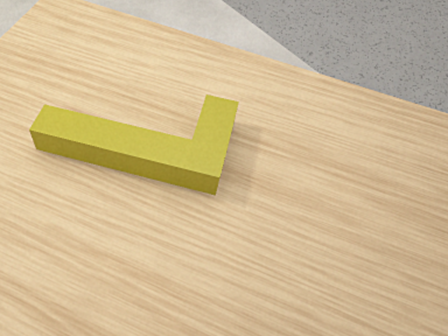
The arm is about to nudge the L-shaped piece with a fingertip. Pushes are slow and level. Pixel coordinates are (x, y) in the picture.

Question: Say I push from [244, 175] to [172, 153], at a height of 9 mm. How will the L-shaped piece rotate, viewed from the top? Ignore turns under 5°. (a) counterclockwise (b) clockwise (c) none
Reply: c

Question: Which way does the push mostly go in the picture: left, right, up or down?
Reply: left
